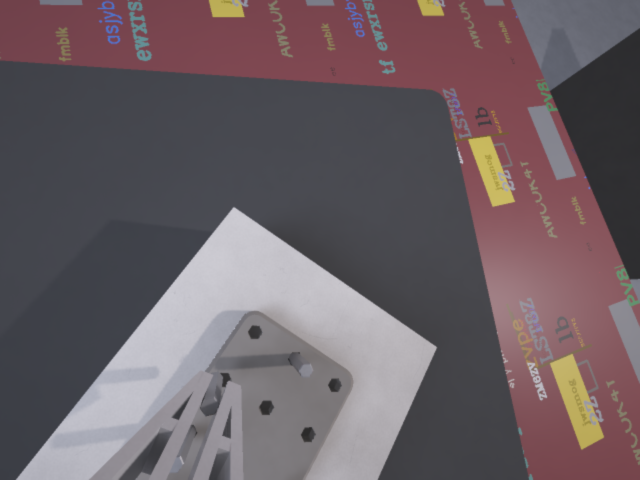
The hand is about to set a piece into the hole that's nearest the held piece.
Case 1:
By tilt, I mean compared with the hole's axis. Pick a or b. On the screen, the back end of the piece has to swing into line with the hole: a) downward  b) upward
b
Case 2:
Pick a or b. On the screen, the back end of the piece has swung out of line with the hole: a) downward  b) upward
a
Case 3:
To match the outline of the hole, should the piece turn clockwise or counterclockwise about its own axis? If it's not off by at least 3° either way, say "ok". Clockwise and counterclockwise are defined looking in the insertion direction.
clockwise
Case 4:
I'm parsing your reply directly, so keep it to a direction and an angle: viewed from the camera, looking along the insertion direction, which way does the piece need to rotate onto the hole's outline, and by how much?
clockwise 11°
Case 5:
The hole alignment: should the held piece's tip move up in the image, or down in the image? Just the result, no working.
down
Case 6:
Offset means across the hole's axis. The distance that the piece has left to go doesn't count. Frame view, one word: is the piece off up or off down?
up
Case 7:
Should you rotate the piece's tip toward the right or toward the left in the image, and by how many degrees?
Toward the right, 2°
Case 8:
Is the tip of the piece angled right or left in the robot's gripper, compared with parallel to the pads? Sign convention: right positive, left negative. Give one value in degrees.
-3
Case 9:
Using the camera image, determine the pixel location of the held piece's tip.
(215,378)
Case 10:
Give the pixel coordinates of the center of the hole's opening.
(223,380)
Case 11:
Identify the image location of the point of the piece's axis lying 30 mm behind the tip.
(209,406)
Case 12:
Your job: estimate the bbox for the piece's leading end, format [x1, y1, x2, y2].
[208, 371, 222, 385]
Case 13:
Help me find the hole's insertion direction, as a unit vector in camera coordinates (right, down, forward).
[-0.22, 0.21, 0.95]
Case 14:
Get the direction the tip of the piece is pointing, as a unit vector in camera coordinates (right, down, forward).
[-0.26, 0.18, 0.95]
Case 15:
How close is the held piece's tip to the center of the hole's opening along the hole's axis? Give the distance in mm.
Can't tell exactly from nearly end-on: about 7 to 22 mm. A look from the side would help.
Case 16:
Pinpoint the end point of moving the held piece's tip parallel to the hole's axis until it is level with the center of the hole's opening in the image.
(217,373)
